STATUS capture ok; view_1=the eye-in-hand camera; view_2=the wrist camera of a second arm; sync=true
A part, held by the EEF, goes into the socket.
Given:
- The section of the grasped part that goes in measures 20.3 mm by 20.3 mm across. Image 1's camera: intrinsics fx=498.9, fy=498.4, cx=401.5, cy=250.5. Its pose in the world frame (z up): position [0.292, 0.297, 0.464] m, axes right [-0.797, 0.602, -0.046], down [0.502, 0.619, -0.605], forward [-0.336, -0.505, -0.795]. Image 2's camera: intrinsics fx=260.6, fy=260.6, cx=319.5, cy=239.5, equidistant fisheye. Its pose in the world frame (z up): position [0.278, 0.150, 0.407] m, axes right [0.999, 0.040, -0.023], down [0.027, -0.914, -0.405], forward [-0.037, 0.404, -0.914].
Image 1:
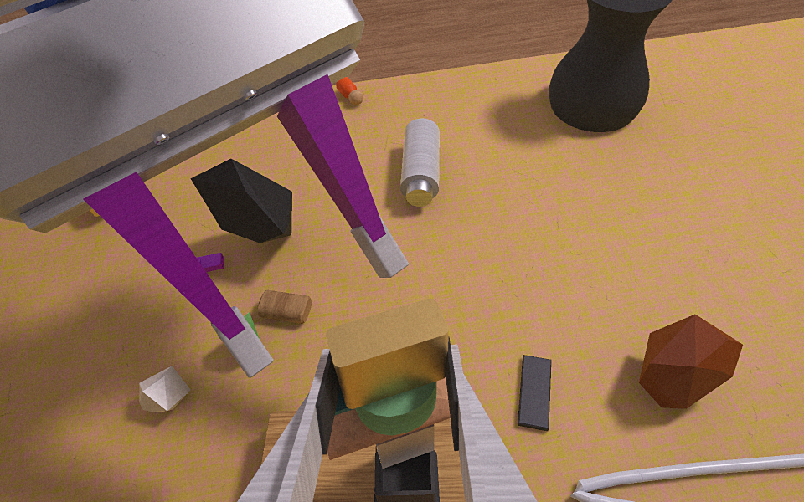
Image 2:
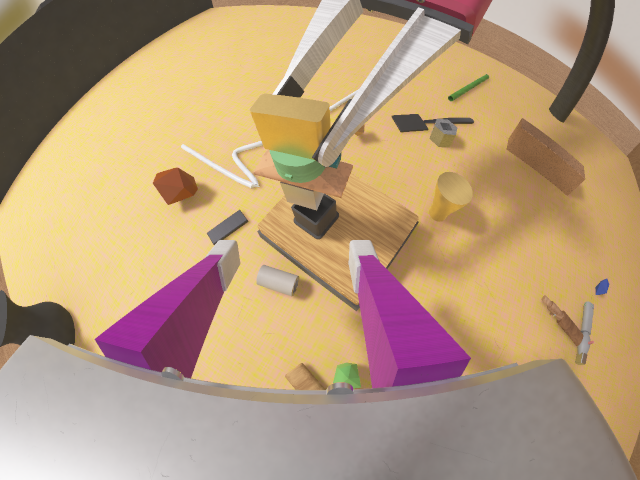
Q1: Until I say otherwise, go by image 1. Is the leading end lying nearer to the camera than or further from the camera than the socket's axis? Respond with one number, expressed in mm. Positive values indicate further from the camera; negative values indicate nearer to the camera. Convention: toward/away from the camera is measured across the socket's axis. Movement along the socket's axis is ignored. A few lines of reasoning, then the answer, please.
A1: Image 1: leading end at x=400, y=434, socket at x=404, y=463
Image 2: leading end at x=307, y=193, socket at x=313, y=204
Let g be the gap along the axis, d the offset away from image 1's camera, and s the offset to the right in image 1
s ≈ -0.3 mm
In image 1 it looks 10.3 mm out along the axis: 0.32 g + 0.95 d = 10.3
In image 2 it looks 7.7 mm out along the axis: 0.48 g - 0.65 d + 0.59 s = 7.7
Solving: g = 21.4 mm, d = 3.6 mm
So: 3.6
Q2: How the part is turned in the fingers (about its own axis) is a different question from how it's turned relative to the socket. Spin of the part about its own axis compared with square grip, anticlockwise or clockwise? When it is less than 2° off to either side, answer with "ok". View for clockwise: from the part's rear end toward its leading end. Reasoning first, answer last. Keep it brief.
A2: Across its leading end, its midline runs from x=376, y=443 to x=423, y=426
Square in the fingers, that would run from x=375, y=435 to x=425, y=434
So it's rolled about 18° anticlockwise
So: Anticlockwise
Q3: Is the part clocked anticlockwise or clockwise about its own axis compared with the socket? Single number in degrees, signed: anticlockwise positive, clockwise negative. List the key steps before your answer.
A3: Across its leading end, its midline runs from x=376, y=443 to x=423, y=426
Matched to the socket, that would run from x=375, y=435 to x=425, y=434
So it's rolled about 18° anticlockwise
So: 18
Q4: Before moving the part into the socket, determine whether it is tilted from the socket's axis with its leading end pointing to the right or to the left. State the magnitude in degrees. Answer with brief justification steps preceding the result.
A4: Leading end at x=400, y=434
50 mm back along its center line: x=392, y=372
If it were straight, that would be at x=392, y=372
The difference has a component of 0.0 px to the right
At about 3.22 px/mm, that's 0.0 / 3.22 = 0.0 mm
Its rear end leans asin(0.0 / 50) = 0° that way
So: 0°
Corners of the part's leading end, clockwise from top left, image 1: x=369, y=420, x=415, y=404, x=432, y=450, x=383, y=467
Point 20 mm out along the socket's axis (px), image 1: x=402, y=445
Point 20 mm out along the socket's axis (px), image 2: x=310, y=190
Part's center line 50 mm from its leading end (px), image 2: x=296, y=142
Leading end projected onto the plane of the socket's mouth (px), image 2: x=311, y=208
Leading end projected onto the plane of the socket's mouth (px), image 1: x=402, y=454
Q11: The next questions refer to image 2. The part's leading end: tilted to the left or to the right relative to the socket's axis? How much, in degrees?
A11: 0°
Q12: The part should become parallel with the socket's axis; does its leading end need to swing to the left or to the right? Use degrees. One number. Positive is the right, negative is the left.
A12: 0
